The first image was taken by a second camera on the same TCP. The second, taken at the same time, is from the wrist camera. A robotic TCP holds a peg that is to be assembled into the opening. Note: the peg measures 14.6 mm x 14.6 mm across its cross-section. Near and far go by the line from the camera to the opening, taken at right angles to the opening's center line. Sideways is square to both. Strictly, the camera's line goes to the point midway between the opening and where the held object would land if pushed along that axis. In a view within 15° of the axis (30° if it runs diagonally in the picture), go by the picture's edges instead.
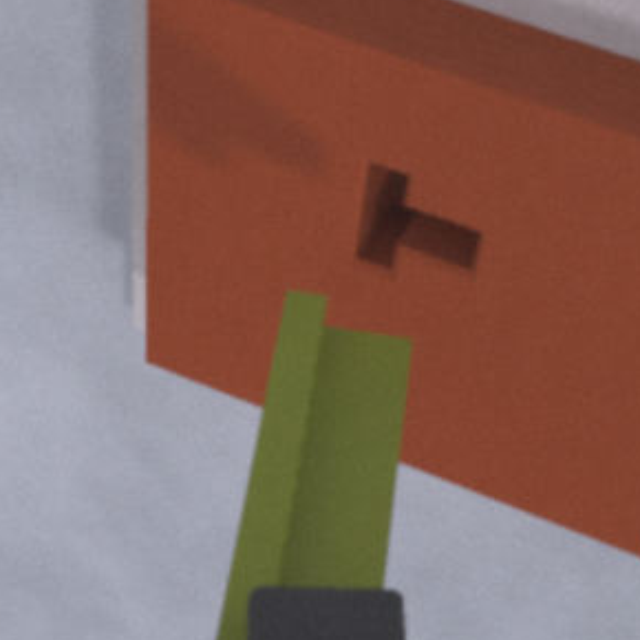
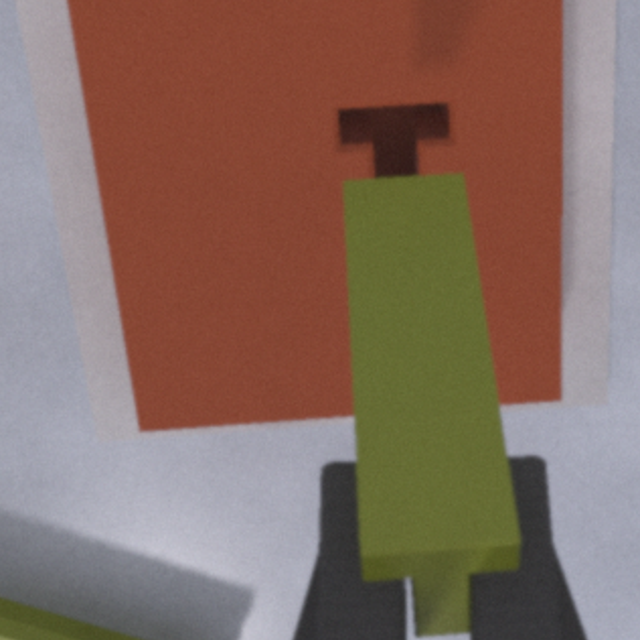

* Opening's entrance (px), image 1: (416, 234)
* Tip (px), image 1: (346, 344)
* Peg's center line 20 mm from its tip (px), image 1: (324, 478)
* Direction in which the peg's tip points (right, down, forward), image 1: [0.12, -0.75, 0.66]
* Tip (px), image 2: (405, 221)
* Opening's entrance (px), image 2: (396, 160)
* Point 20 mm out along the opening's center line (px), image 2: (403, 215)
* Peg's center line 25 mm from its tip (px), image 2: (419, 366)
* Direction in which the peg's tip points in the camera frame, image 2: [-0.09, -0.69, 0.72]
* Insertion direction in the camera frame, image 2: [-0.08, -0.45, 0.89]
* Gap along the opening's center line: 22 mm
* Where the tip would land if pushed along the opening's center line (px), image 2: (397, 160)
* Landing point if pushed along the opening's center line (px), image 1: (416, 234)
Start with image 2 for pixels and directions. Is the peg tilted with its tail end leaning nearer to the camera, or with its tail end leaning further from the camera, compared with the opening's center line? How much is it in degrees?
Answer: 17 degrees further
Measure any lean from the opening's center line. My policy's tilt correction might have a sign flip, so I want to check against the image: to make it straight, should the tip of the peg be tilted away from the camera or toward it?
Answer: The tip should be tilted away from the camera.
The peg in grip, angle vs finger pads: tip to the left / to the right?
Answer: Left
